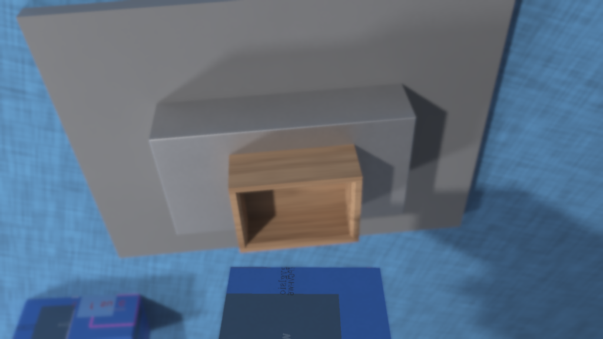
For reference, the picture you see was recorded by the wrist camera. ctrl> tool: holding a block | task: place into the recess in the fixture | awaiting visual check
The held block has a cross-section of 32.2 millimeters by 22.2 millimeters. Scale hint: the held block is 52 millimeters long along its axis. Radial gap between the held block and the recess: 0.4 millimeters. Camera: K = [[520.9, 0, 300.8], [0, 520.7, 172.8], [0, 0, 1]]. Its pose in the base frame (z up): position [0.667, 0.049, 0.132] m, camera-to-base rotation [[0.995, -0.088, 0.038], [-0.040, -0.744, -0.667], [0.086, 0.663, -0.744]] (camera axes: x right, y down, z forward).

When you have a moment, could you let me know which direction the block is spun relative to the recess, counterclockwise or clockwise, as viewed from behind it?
Clockwise
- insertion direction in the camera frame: [-0.09, -0.66, 0.74]
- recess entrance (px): (297,216)
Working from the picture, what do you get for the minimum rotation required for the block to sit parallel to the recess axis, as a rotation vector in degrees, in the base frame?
[7, 5, 0]
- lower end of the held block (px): (305,298)
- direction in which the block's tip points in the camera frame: [0.01, -0.58, 0.82]
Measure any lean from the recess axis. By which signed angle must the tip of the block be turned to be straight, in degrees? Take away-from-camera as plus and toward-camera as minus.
-6.7°
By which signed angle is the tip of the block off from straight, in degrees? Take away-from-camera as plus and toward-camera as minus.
+6.7°
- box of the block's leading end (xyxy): [235, 266, 375, 327]
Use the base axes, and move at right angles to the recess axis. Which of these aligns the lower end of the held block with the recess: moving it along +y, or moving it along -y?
-y
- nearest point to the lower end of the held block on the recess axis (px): (310,334)
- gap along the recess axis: 40.2 mm
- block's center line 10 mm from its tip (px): (304,335)
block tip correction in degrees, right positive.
-5.0
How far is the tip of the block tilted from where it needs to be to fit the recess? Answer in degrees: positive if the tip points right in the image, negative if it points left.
+5.0°
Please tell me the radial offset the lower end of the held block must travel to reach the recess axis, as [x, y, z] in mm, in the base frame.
[0.9, -15.3, 0.0]
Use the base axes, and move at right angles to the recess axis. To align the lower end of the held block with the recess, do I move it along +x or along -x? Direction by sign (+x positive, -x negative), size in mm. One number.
+0.9
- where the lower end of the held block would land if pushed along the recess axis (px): (292,180)
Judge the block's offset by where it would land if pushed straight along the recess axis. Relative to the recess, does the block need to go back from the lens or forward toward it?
Back from the lens, 15.3 mm.
